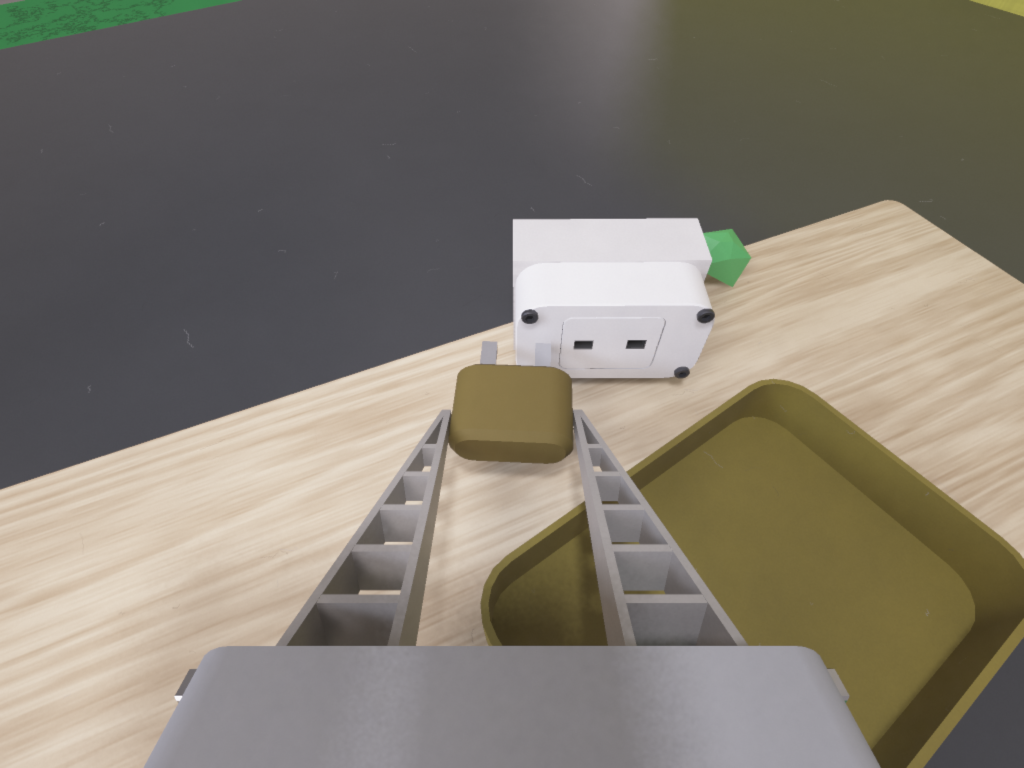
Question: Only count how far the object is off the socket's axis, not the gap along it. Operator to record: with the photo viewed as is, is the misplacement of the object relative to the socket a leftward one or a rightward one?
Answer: Leftward

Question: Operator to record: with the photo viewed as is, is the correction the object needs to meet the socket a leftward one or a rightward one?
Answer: Rightward

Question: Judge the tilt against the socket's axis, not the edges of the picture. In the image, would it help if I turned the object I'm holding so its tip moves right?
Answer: No

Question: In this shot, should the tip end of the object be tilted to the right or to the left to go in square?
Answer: It should be tilted to the left.

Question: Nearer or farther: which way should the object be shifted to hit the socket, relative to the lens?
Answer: Farther

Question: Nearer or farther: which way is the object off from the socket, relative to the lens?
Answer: Nearer
